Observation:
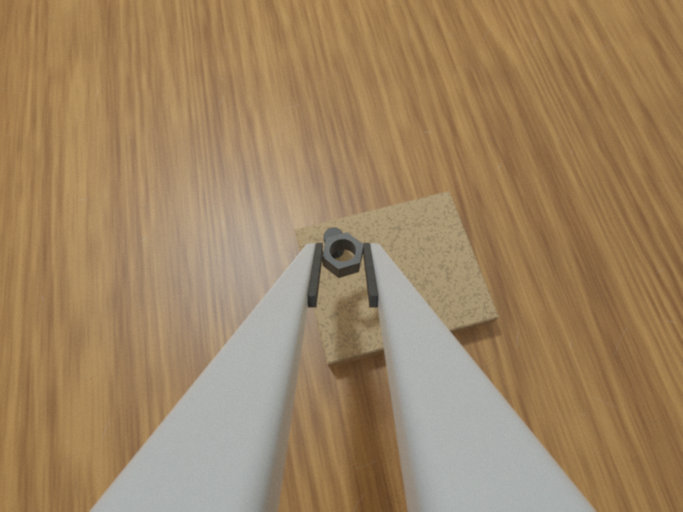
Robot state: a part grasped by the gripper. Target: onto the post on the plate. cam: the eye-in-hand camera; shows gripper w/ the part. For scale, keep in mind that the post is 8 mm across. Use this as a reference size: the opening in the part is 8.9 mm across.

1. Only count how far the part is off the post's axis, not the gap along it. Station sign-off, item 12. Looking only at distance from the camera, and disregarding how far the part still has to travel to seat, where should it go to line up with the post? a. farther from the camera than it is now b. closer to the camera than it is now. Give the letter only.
a

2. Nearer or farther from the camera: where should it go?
farther

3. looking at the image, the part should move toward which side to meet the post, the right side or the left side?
the left side

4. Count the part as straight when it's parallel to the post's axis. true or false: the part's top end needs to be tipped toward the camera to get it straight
true

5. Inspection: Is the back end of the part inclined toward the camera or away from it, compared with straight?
The back end is inclined 11° away from the camera.

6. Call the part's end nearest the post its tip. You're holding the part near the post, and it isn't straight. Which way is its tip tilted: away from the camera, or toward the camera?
toward
